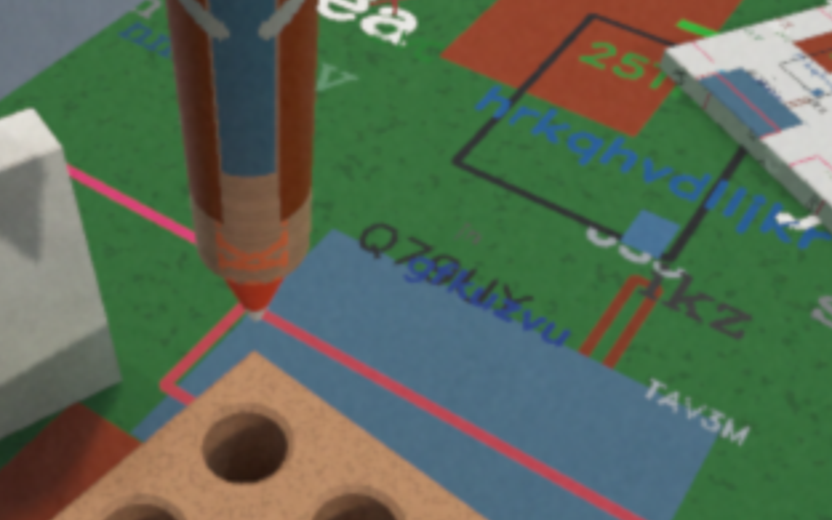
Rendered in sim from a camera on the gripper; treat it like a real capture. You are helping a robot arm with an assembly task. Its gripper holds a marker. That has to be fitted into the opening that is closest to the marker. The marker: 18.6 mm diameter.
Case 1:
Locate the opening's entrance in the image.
[244, 443]
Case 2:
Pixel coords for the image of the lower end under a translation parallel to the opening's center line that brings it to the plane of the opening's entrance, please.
[263, 441]
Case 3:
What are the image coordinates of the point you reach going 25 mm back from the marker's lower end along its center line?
[252, 229]
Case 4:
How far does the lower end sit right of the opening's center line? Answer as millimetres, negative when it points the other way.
4.2
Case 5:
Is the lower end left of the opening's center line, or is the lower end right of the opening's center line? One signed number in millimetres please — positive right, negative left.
4.2
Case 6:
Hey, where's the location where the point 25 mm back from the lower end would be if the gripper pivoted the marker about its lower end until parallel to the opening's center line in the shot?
[249, 216]
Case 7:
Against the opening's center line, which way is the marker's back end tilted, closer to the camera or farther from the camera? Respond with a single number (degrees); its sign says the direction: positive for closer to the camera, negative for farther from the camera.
6
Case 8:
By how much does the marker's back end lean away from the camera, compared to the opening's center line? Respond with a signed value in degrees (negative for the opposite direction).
-6
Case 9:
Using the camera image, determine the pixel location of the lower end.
[255, 316]
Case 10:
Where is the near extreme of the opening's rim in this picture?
[247, 480]
